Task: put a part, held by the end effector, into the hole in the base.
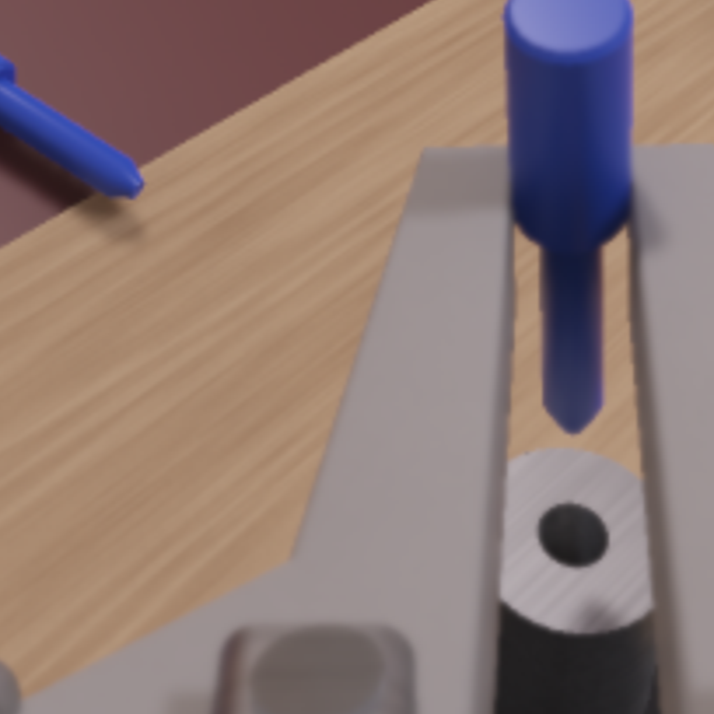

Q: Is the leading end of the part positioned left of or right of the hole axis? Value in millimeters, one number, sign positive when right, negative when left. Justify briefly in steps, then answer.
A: Tip at (573, 421), hole at (573, 534)
Gap along the axis ≈ 10.0 mm
Pushed straight in, it lands at (554, 533)
Its miss has a component of 18.1 px left
Scale that way ≈ 14.24 px/mm
Offset = 18.1 / 14.24 = 1.3 mm
Answer: -1.3
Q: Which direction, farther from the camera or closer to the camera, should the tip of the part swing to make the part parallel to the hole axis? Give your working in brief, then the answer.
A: Tip at (573, 421)
30 mm back along its center line: (569, 99)
If it were straight, that would be at (635, 46)
The difference has a component of 55.5 px closer to the camera
At about 9.54 px/mm, that's 55.5 / 9.54 = 5.8 mm
Its back end leans asin(5.8 / 30) = 11° that way, so its tip points farther from the camera
Answer: closer
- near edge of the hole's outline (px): (567, 567)
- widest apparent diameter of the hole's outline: 74 px
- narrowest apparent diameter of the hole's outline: 63 px
